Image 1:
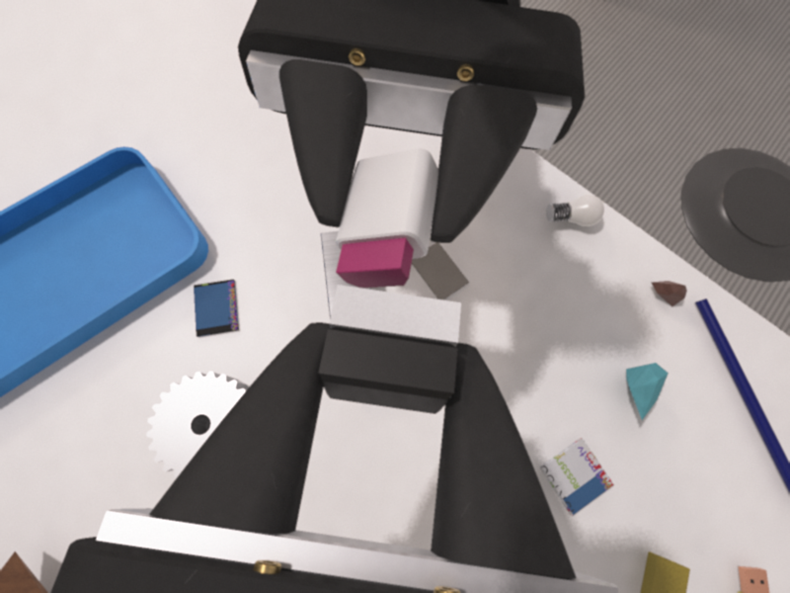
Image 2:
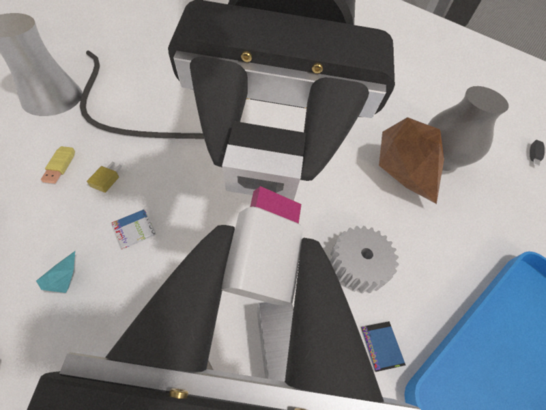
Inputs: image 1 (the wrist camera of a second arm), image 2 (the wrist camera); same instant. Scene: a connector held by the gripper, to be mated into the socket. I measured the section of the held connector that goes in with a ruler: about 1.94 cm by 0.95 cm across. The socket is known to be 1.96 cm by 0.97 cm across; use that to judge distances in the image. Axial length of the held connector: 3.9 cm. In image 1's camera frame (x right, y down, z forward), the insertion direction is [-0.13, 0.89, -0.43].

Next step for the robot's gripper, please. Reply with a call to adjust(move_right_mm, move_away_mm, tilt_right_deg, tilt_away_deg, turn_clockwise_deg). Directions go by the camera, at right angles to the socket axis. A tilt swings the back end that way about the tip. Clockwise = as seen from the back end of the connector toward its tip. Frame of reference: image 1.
adjust(7.2, 2.9, -1, 0, -27)
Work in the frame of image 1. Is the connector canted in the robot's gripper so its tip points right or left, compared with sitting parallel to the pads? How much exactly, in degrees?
1° left
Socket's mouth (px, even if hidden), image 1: (396, 310)
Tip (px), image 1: (374, 279)
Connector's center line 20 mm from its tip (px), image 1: (387, 218)
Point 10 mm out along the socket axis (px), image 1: (401, 277)
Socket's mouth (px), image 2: (260, 185)
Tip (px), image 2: (275, 198)
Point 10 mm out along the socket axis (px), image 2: (256, 206)
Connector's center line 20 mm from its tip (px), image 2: (266, 245)
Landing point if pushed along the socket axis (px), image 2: (277, 184)
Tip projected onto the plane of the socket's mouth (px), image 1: (370, 301)
